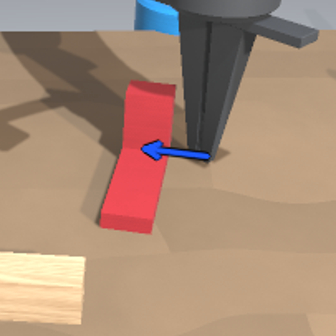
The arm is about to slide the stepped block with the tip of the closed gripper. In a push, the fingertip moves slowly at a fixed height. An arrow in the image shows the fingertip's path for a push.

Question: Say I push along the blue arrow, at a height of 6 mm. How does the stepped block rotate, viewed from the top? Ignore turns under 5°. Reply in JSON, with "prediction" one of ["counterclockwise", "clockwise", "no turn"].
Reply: {"prediction": "counterclockwise"}
